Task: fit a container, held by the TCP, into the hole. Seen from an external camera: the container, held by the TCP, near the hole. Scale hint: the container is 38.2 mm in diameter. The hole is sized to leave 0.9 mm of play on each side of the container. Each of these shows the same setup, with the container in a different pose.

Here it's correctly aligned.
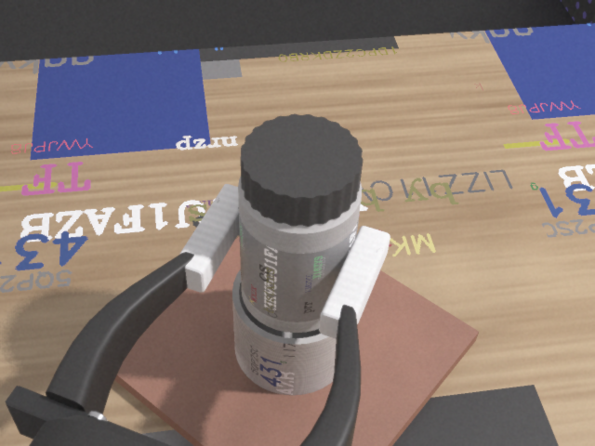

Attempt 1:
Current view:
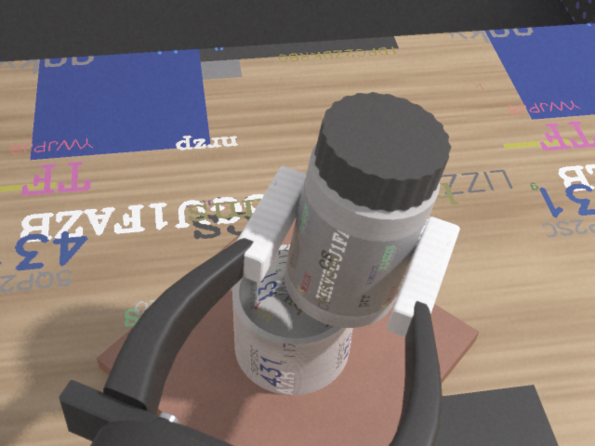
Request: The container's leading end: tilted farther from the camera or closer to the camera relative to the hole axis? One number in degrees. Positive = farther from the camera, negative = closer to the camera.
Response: -1
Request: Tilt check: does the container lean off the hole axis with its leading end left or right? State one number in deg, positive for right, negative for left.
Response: -7
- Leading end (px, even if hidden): (339, 284)
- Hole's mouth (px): (294, 291)

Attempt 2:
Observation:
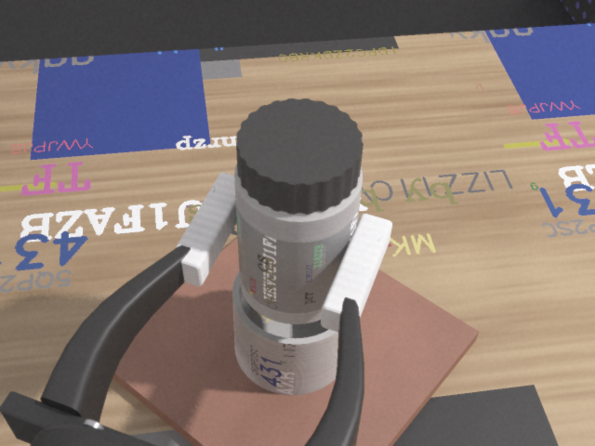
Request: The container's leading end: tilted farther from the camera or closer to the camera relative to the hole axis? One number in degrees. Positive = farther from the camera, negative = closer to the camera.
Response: 1
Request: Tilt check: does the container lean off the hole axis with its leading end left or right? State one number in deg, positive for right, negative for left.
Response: 1
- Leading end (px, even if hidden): (294, 281)
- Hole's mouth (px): (294, 291)
